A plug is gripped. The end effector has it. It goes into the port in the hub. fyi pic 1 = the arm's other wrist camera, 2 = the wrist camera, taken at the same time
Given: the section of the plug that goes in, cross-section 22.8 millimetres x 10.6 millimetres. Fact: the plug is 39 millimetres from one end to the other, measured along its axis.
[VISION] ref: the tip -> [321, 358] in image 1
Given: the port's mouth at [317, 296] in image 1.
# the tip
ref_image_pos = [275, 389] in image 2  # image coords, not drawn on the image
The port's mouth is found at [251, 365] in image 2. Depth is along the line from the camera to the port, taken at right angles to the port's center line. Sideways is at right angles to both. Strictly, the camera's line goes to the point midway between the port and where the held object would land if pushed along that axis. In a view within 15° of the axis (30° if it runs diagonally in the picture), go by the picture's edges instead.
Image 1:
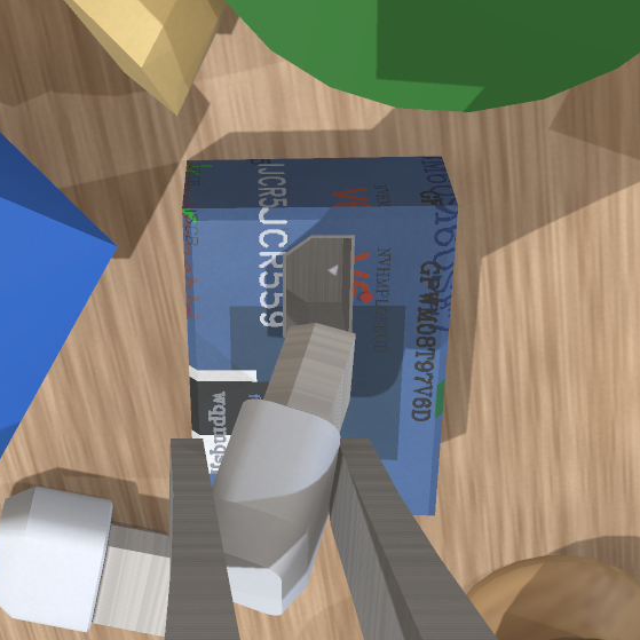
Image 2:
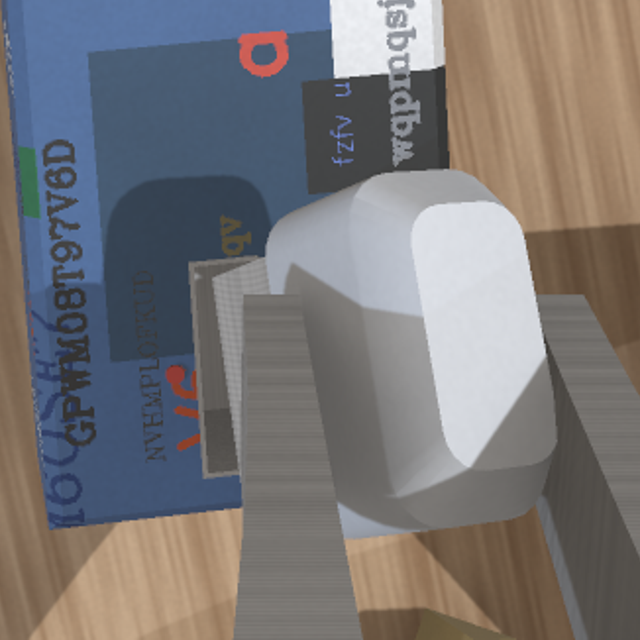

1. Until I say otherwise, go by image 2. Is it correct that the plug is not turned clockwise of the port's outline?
No

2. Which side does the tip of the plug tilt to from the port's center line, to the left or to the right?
Left

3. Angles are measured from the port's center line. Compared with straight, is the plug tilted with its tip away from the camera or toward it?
It's tilted with its tip away from the camera.

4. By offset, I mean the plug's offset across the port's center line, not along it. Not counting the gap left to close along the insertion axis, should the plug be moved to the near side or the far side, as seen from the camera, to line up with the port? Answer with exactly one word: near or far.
far
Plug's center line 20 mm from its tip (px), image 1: [284, 467]
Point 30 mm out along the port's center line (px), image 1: [328, 401]
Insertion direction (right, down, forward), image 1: [0.11, -0.46, 0.88]
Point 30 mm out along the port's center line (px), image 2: [306, 487]
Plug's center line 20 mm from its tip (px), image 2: [372, 363]
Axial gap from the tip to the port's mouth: 14.2 mm
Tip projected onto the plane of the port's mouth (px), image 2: [251, 337]
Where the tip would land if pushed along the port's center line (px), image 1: [316, 311]
